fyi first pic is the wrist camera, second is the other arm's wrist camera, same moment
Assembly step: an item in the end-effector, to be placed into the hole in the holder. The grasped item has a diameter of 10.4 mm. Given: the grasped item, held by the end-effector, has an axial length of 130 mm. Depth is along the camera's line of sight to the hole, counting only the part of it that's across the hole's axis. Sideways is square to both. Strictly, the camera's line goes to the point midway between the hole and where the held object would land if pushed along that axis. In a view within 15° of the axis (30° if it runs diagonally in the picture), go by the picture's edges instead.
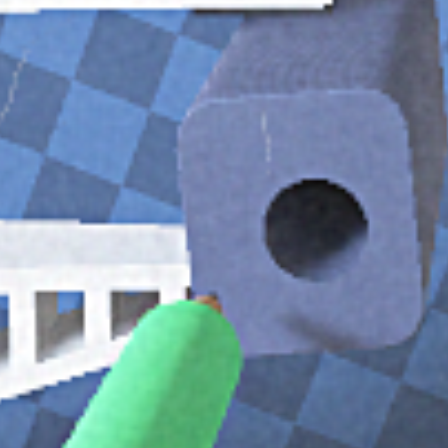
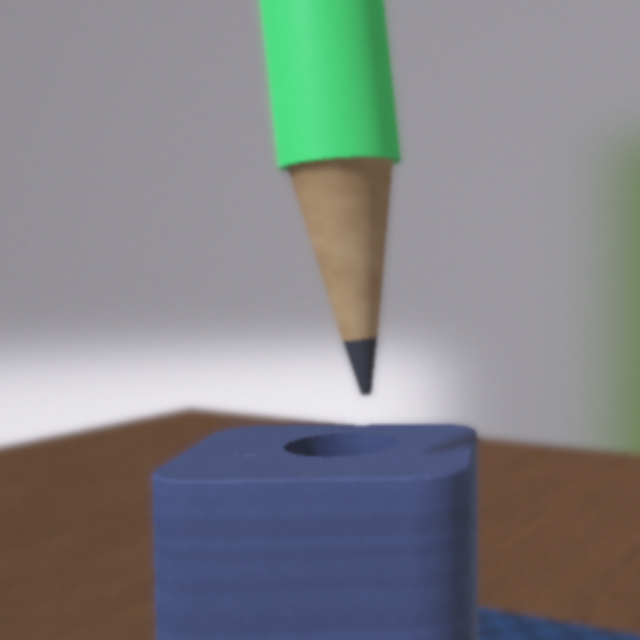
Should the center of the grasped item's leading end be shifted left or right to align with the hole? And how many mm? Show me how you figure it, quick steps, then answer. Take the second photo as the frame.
Leading end at (366, 395), hole at (341, 444)
Gap along the axis ≈ 6.4 mm
Pushed straight in, it lands at (367, 467)
Its miss has a component of 25.1 px right
Scale that way ≈ 11.17 px/mm
Offset = 25.1 / 11.17 = 2.2 mm
Answer: 2.2 mm left
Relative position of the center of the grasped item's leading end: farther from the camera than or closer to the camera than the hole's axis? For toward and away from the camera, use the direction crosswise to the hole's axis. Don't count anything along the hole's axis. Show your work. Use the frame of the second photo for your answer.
The second photo: leading end at (366, 395), hole at (341, 444)
The first photo: leading end at (213, 298), hole at (315, 230)
Let g be the gap along the axis, d the offset away from the second photo's camera, and s the offset to the right in the second photo
s ≈ 2.3 mm
In the second photo it looks 4.1 mm out along the axis: 0.98 g + 0.21 d = 4.1
In the first photo it looks -7.7 mm across the axis (right is positive): 0.85 d + 0.53 s = -7.7
Solving: g = 6.4 mm, d = -10.5 mm
Answer: Closer
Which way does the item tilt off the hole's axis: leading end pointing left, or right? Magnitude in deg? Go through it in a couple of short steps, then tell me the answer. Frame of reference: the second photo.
Leading end at (366, 395)
30 mm back along its center line: (328, 51)
If it were straight, that would be at (363, 47)
The difference has a component of 34.4 px left
At about 12.1 px/mm, that's 34.4 / 12.1 = 2.8 mm
Its back end leans asin(2.8 / 30) = 5° that way, so its leading end points right
Answer: 5° right
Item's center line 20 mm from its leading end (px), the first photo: (184, 357)
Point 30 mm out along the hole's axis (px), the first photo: (279, 346)
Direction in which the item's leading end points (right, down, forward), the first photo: [0.03, -0.02, 1.00]
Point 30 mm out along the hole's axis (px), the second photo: (338, 135)
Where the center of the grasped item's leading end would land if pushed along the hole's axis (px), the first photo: (222, 275)
